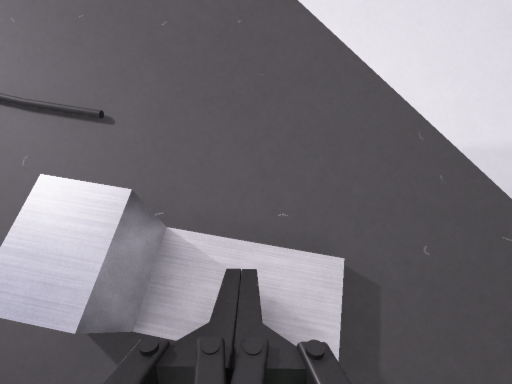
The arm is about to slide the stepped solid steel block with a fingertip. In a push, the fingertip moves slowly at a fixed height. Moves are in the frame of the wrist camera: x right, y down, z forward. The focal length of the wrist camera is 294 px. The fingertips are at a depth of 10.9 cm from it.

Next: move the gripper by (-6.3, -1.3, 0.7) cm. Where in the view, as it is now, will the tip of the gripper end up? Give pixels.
(81, 249)

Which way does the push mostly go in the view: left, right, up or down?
left

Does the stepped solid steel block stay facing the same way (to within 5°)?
Yes.

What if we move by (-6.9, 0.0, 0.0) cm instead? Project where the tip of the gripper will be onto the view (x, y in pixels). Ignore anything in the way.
(54, 289)
